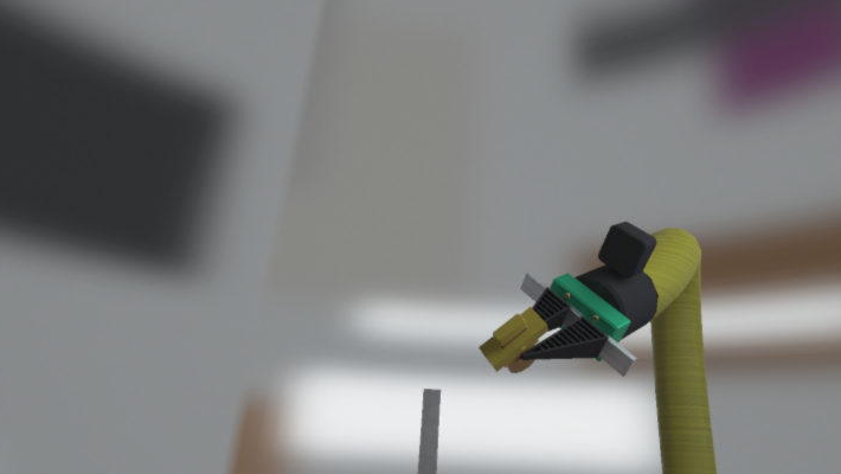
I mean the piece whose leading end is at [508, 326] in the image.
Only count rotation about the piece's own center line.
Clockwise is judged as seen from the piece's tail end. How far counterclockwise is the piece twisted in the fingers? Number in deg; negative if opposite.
5.7
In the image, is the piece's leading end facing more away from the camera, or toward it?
toward
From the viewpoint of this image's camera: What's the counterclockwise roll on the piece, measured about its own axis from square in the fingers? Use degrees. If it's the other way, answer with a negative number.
-5.7
